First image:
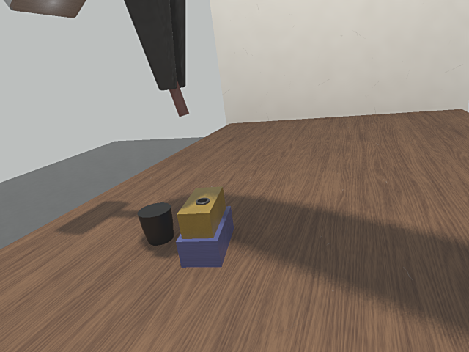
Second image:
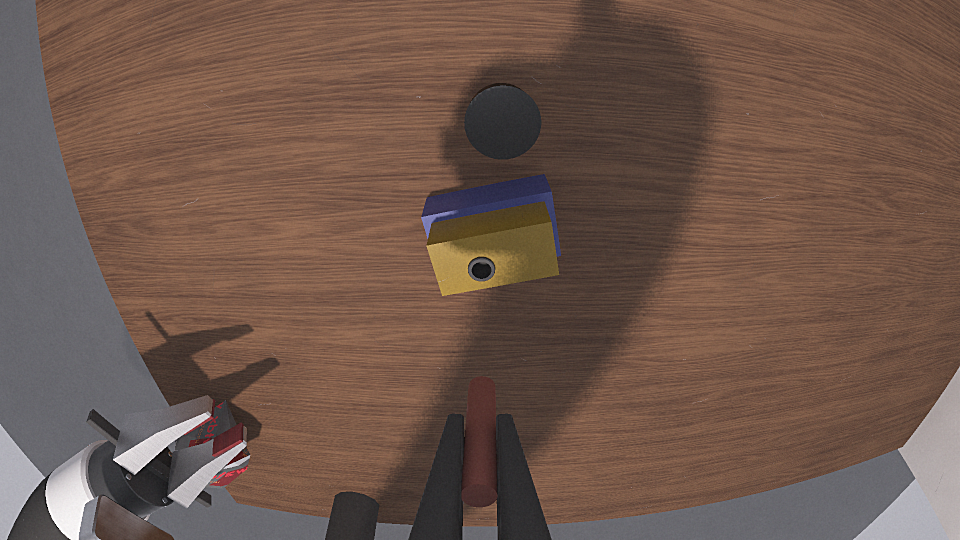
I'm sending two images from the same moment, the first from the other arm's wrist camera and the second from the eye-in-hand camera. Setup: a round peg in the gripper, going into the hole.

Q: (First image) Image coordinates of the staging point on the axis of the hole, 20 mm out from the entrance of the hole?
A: [199, 180]
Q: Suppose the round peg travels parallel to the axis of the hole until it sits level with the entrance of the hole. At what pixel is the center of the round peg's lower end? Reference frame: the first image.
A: [199, 200]
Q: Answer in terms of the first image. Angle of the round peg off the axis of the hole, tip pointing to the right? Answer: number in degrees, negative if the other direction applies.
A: +10
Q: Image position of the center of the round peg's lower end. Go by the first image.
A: [184, 115]
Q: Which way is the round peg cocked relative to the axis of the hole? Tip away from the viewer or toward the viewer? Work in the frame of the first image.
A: toward
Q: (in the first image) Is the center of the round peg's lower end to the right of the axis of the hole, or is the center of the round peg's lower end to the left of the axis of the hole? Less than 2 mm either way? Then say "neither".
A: left
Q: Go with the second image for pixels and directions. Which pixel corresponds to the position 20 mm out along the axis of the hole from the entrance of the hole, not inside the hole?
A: [481, 294]
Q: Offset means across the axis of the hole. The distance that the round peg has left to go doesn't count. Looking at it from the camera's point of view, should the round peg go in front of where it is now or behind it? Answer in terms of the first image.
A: front
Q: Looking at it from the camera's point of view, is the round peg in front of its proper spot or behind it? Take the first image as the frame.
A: behind
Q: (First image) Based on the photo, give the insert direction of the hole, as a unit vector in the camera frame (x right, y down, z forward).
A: [0.13, 0.93, 0.33]
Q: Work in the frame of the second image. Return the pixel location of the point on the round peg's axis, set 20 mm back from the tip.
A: [480, 425]
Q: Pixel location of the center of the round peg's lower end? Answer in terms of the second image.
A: [481, 387]
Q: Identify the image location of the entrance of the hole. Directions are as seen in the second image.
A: [481, 270]
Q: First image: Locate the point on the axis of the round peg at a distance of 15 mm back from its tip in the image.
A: [177, 97]
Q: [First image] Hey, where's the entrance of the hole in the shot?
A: [202, 200]
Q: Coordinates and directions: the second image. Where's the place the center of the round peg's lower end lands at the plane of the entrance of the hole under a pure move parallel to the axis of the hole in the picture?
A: [481, 265]
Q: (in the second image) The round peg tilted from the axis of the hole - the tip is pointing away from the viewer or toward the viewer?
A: away
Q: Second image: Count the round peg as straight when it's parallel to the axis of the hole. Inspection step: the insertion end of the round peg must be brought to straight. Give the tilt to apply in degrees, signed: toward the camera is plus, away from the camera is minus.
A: 12°
